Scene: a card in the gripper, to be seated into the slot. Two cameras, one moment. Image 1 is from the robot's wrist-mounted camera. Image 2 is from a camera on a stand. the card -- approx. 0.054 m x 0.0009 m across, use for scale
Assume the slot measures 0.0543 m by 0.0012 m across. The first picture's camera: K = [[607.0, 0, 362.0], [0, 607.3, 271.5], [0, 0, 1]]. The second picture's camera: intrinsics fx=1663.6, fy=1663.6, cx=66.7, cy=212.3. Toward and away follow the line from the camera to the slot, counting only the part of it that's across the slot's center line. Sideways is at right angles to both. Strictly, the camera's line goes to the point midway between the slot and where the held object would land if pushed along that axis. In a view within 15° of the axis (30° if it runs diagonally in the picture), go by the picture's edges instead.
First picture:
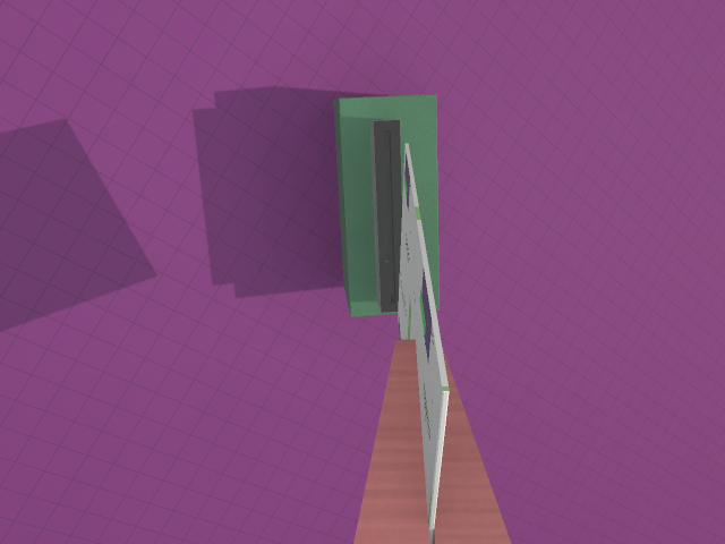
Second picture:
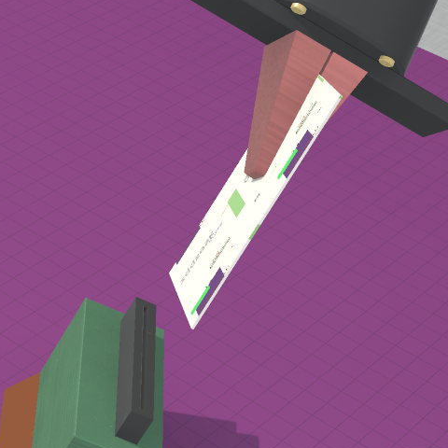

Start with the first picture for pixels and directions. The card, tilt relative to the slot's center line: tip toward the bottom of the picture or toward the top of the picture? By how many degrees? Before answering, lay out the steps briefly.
Tip at (402, 236)
50 mm back along its center line: (416, 360)
If it were straight, that would be at (441, 287)
The difference has a component of 76.8 px toward the bottom of the picture
At about 4.72 px/mm, that's 76.8 / 4.72 = 16.3 mm
Its rear end leans asin(16.3 / 50) = 19° that way, so its tip points toward the top of the picture
Answer: 19° up
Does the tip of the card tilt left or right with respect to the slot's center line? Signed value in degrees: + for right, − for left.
5
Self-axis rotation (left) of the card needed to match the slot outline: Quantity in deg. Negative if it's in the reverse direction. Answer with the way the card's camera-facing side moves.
2
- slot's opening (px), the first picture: (390, 220)
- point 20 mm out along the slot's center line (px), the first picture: (399, 232)
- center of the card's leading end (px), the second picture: (180, 300)
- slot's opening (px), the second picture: (144, 355)
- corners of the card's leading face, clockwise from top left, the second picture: (169, 274), (171, 276), (192, 328), (190, 327)
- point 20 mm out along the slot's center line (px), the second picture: (171, 313)
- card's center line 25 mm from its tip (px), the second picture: (220, 237)
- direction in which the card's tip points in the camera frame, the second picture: [-0.51, 0.83, 0.21]
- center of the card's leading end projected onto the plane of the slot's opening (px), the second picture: (144, 355)
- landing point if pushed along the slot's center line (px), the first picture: (389, 220)
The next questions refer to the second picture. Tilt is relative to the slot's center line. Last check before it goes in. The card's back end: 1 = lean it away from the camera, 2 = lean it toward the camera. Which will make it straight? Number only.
2
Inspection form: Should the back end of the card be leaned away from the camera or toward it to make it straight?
The back end should be leaned 20° toward the camera.
